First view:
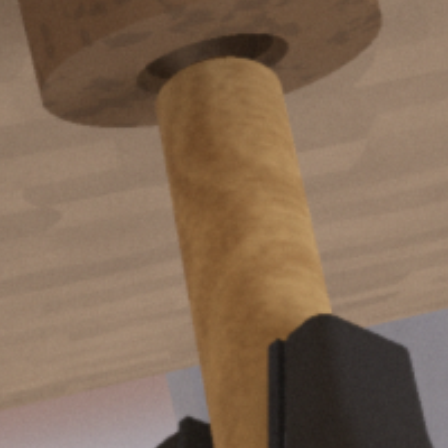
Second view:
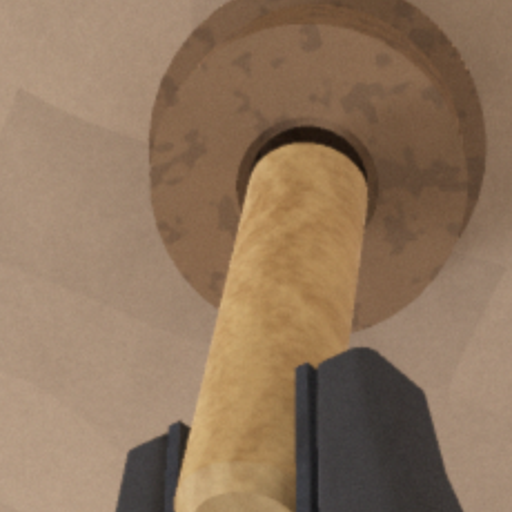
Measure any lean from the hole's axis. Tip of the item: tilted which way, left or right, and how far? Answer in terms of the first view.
2° to the right
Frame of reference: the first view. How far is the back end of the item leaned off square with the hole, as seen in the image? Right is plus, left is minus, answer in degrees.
-2°
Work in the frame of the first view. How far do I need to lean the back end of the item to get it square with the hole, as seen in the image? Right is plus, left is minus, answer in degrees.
2°
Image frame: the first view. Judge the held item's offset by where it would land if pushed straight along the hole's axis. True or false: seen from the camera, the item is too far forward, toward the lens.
False
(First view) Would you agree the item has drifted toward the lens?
No
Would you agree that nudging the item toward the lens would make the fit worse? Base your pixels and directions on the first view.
No
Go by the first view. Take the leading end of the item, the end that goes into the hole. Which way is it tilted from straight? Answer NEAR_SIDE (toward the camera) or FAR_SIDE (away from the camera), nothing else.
FAR_SIDE
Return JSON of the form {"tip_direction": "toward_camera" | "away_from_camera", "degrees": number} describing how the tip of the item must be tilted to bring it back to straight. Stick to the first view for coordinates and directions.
{"tip_direction": "toward_camera", "degrees": 22}
